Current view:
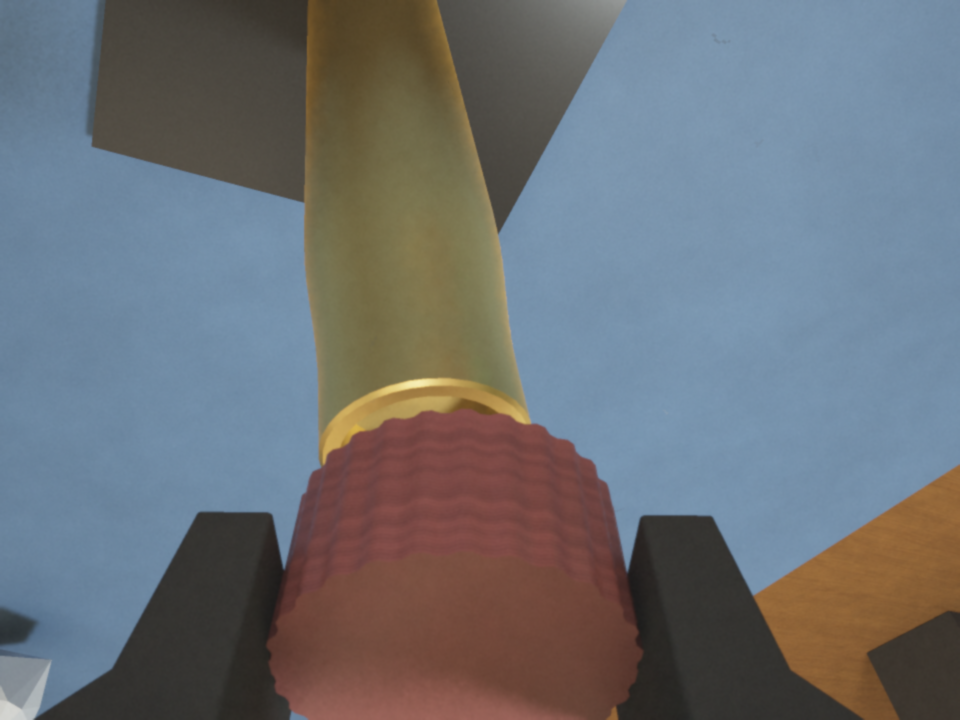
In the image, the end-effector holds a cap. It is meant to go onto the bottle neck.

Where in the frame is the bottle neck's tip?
[428, 453]

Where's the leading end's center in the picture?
[457, 527]

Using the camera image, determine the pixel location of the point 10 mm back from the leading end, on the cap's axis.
[456, 608]

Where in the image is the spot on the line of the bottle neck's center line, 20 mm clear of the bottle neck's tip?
[446, 603]

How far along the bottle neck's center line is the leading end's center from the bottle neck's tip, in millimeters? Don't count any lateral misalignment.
14.7 mm

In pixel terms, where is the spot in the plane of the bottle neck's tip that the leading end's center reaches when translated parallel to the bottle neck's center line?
[441, 419]

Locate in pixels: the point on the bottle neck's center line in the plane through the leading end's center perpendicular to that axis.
[441, 559]

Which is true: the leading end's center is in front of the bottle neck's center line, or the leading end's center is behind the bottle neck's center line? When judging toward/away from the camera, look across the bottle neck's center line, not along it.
in front

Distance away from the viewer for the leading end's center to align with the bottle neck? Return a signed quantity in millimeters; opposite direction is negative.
6.4

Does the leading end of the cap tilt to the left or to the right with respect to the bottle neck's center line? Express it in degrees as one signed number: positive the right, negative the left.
7

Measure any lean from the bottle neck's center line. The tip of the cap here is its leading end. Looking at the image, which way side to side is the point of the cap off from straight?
Right

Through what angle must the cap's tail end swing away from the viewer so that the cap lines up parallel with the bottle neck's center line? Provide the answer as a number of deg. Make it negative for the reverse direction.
11
